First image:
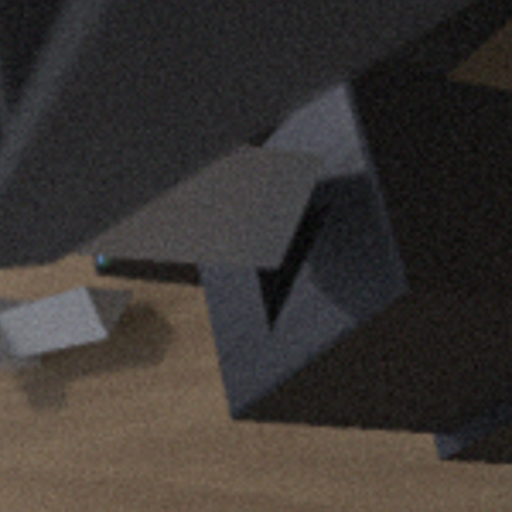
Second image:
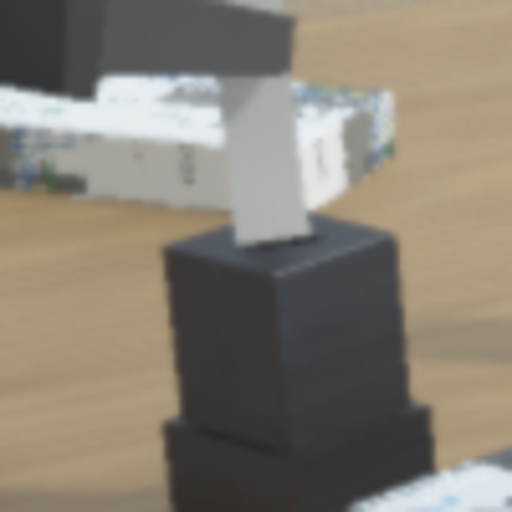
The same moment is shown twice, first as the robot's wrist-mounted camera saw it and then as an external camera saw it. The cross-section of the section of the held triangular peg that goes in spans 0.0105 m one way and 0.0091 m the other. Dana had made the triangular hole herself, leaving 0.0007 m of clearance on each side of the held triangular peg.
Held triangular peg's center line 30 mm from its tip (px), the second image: (241, 20)
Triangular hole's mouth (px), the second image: (279, 238)
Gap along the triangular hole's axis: 2.2 mm

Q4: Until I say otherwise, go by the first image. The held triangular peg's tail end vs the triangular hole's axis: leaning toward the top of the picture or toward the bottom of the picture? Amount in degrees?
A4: Down, 2°

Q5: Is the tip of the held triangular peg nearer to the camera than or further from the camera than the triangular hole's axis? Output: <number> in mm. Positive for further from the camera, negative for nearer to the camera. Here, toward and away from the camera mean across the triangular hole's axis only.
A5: -2.0
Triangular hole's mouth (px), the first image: (280, 251)
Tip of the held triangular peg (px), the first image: (283, 198)
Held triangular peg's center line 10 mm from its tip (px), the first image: (183, 188)
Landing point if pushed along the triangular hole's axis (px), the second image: (269, 249)
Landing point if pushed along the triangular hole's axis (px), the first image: (305, 200)
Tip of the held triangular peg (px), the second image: (267, 234)
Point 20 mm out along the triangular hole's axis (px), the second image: (266, 99)
